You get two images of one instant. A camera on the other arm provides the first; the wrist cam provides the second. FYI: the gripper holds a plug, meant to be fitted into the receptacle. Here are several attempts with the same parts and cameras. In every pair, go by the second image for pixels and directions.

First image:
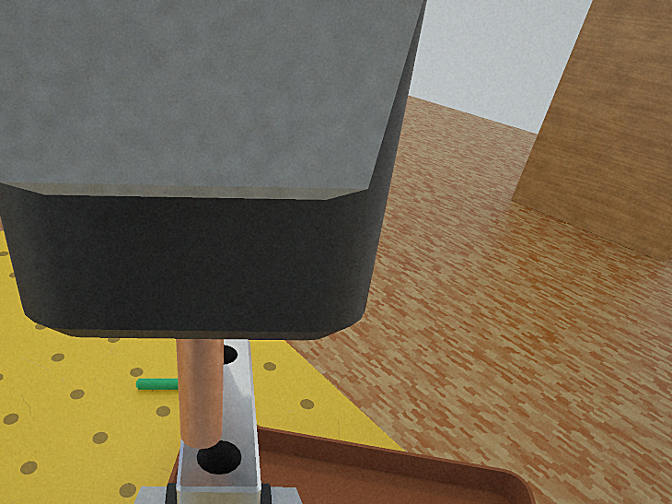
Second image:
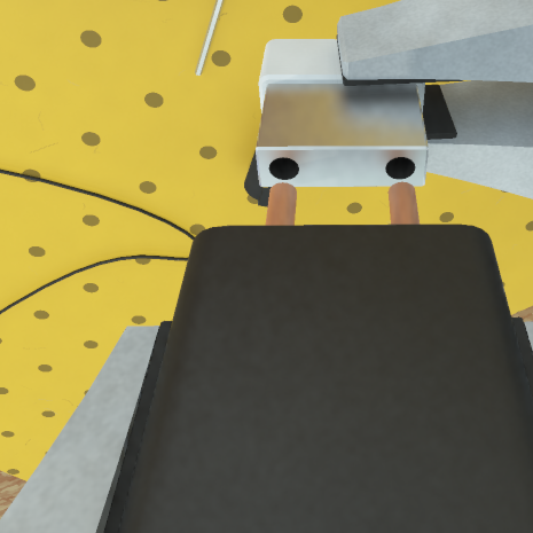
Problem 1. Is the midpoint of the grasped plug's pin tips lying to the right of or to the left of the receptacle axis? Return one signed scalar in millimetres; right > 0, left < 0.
0.0
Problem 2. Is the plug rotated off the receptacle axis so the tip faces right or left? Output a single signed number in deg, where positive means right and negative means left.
0

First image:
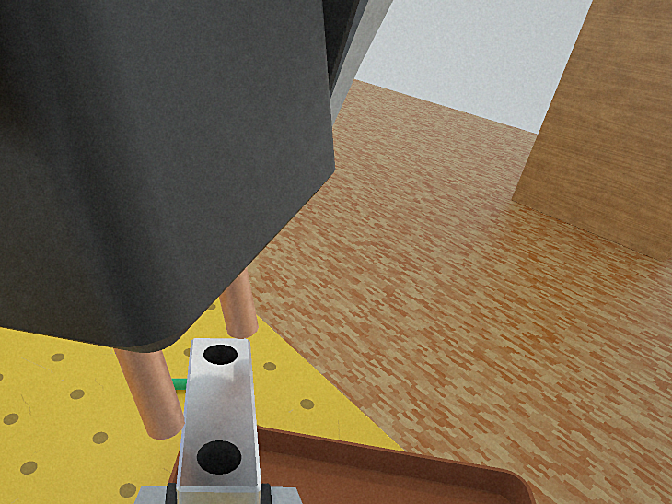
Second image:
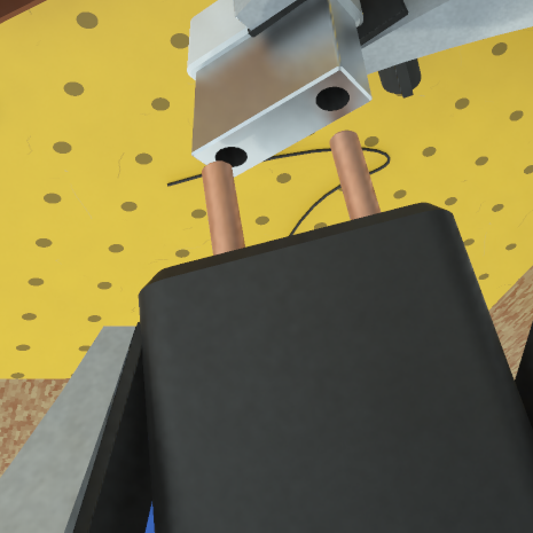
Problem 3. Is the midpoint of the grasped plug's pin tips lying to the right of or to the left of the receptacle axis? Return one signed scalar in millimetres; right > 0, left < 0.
-0.2
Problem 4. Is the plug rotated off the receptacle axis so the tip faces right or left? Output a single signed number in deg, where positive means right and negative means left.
-7
